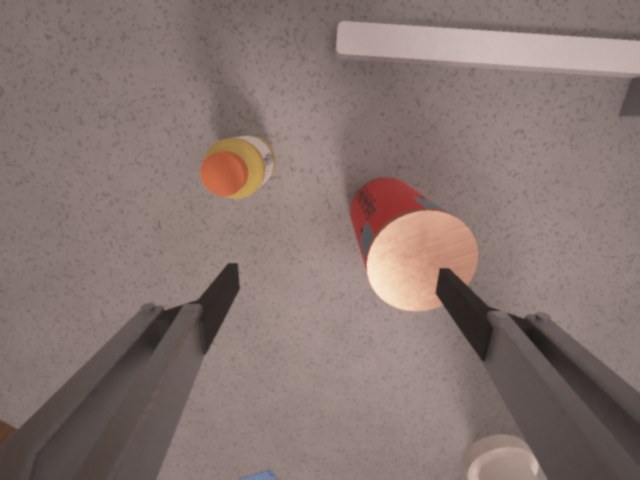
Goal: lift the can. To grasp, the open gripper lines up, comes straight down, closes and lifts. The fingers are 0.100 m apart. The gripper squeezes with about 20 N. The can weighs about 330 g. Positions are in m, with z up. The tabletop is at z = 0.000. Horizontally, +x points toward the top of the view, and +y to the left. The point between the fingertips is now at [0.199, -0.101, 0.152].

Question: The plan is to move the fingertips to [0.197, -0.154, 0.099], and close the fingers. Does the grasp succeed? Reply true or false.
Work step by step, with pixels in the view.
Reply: Open fingertips: [339, 242] and [489, 245]
Their height above the table: 0.099 m
Way in: clear.
The fingers overlap it by 0.023 m from their tips.
Width at the pads: 0.065 m
Once gripped, the pads press on it head-on.
Weight: about 330 g
Center of mass: [398, 231], 0.004 m horizontally from the middle of where it's gripped
The pads can hold that.
Answer: true
